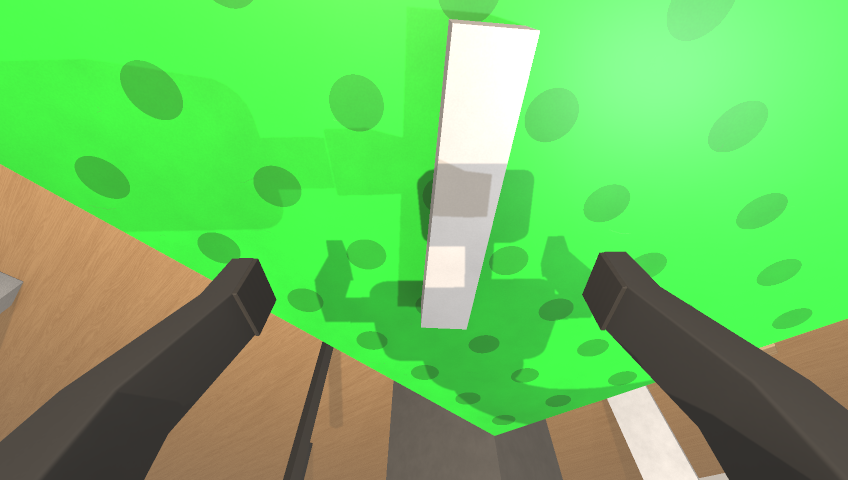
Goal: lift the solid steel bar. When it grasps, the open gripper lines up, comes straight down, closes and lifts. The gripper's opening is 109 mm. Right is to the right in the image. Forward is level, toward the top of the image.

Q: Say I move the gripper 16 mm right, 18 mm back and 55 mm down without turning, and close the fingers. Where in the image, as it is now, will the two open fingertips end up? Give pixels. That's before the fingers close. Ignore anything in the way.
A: [350, 228] and [564, 224]

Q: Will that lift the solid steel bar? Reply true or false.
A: true
